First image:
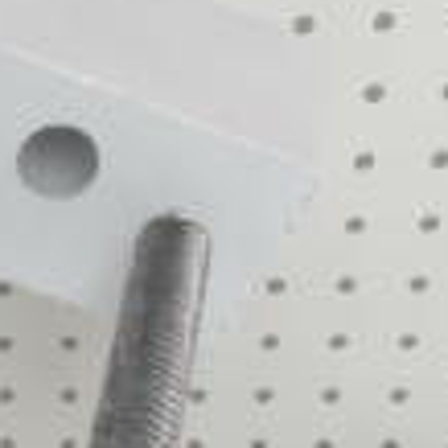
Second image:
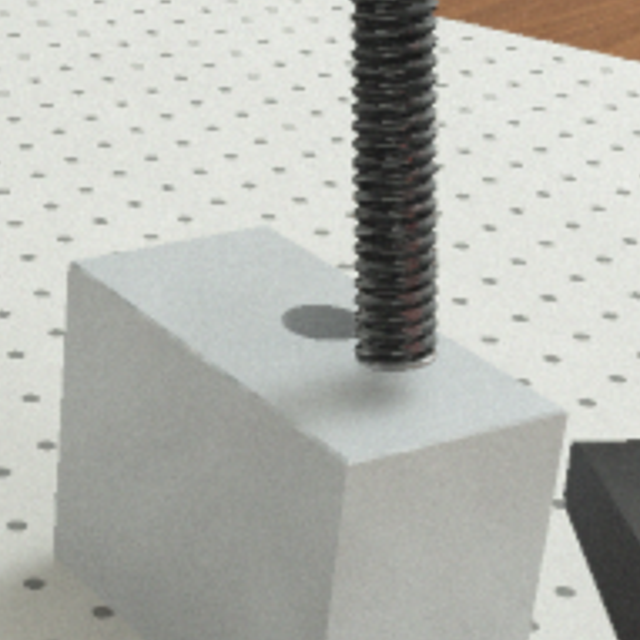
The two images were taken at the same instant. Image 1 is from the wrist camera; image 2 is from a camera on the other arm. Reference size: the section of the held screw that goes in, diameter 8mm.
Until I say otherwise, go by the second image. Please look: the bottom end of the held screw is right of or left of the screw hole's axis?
Right
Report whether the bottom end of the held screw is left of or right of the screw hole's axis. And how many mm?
Right, 7.3 mm
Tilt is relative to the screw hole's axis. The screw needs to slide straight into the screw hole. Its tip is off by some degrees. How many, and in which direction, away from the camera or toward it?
4.4 degrees, toward the camera.
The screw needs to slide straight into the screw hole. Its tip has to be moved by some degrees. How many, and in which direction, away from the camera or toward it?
4.4 degrees, away from the camera.
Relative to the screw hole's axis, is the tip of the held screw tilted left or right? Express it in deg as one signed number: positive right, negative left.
7.2
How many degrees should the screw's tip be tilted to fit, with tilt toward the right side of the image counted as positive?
-7.2°
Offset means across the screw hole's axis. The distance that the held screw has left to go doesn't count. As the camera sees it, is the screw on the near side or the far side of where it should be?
the near side
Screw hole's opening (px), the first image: [57, 162]
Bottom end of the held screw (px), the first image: [174, 242]
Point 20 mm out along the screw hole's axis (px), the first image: [55, 261]
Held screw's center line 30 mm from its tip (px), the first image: [141, 406]
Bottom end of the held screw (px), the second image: [396, 358]
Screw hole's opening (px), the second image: [324, 322]
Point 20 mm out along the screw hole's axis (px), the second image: [345, 133]
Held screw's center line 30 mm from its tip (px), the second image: [393, 44]
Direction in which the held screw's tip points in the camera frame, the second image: [0.09, 0.91, 0.40]
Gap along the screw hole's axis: 2.8 mm
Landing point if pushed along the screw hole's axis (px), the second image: [392, 385]
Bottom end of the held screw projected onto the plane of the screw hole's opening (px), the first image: [173, 229]
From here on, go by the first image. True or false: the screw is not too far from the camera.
False
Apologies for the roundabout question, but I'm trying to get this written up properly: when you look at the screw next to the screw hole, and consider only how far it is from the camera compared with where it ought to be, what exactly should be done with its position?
Move it closer to the camera
